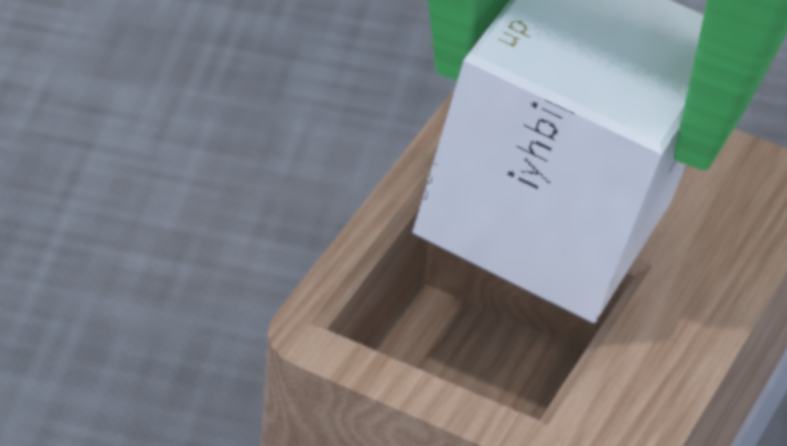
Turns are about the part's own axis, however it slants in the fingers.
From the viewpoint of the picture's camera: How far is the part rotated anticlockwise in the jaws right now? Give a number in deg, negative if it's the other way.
0
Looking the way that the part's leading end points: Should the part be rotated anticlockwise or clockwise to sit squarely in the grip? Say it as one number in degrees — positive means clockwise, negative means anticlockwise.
0
